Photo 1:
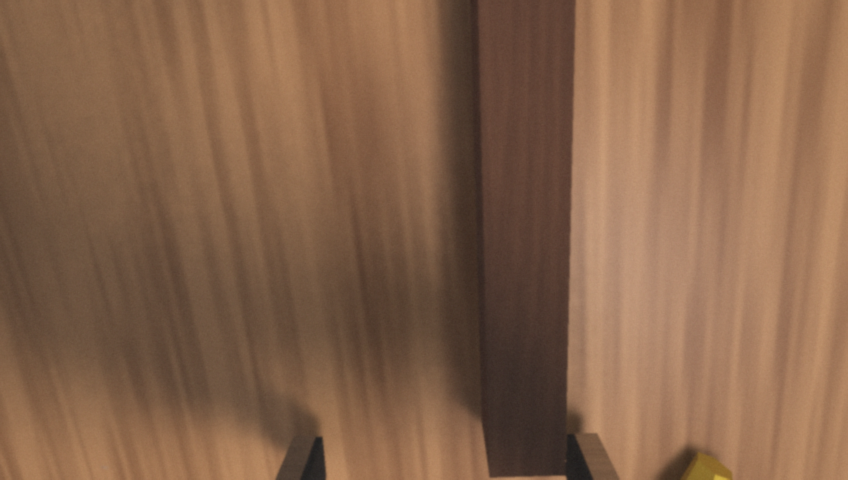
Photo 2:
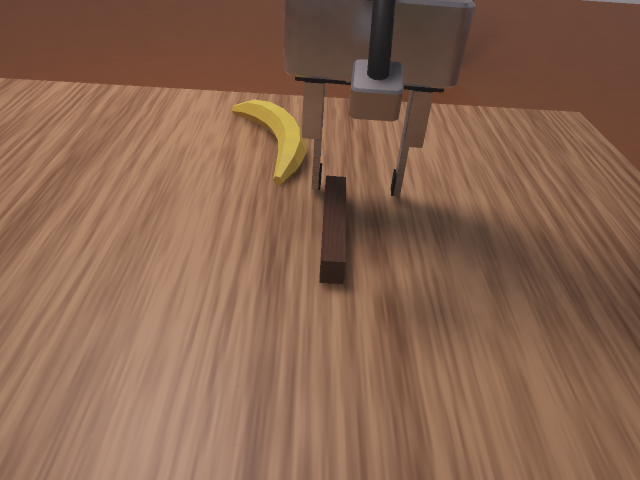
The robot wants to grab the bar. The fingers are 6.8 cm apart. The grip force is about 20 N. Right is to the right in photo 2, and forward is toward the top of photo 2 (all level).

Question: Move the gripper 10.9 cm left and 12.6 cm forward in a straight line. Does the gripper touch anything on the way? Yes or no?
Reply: Yes
